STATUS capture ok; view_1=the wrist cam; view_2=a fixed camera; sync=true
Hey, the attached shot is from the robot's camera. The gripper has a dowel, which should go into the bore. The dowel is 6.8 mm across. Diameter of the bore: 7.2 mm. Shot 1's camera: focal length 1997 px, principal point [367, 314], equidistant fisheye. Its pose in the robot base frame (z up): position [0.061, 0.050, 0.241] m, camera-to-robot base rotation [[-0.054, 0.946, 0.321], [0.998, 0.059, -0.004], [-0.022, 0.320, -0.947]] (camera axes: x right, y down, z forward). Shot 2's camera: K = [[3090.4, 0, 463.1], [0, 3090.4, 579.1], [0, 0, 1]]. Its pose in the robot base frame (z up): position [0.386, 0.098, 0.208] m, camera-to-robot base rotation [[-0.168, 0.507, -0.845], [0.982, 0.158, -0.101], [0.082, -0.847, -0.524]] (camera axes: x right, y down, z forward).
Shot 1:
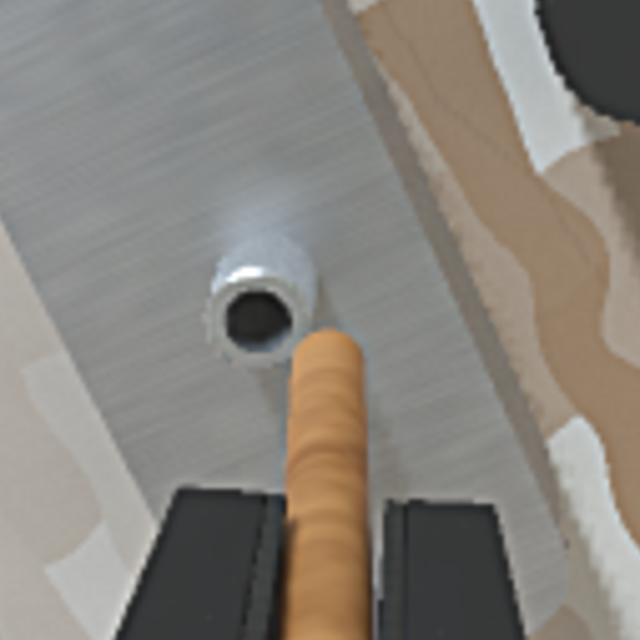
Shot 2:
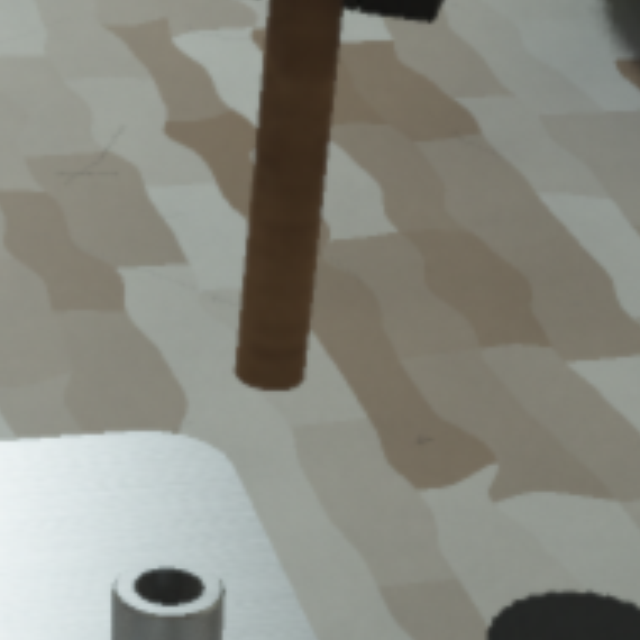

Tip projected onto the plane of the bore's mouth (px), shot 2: [258, 578]
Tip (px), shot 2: [269, 374]
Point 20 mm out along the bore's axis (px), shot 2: [175, 411]
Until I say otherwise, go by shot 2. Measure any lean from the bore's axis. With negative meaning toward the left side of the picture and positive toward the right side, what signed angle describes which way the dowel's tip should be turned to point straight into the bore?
+2°
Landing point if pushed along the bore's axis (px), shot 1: [337, 287]
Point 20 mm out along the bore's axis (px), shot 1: [242, 389]
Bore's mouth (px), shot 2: [168, 586]
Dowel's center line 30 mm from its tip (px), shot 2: [297, 88]
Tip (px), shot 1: [328, 364]
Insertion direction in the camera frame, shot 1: [0.02, -0.32, 0.95]
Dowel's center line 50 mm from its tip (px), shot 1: [326, 609]
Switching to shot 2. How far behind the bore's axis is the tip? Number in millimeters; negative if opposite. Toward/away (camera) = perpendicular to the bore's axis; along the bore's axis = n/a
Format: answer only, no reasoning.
2
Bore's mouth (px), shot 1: [257, 321]
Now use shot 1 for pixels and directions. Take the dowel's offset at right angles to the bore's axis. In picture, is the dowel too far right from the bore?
Yes
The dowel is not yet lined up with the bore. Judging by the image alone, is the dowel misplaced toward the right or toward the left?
Toward the right
